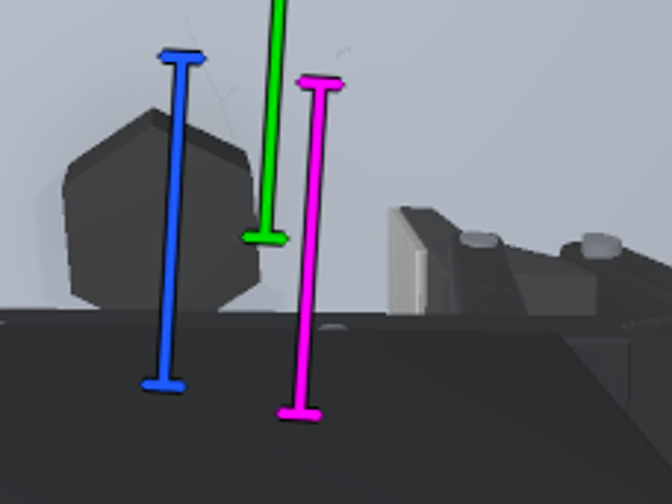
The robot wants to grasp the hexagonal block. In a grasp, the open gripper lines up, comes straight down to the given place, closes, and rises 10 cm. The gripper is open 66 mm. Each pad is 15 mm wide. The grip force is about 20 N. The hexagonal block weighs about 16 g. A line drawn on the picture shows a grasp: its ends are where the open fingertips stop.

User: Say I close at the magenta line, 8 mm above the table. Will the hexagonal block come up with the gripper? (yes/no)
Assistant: no
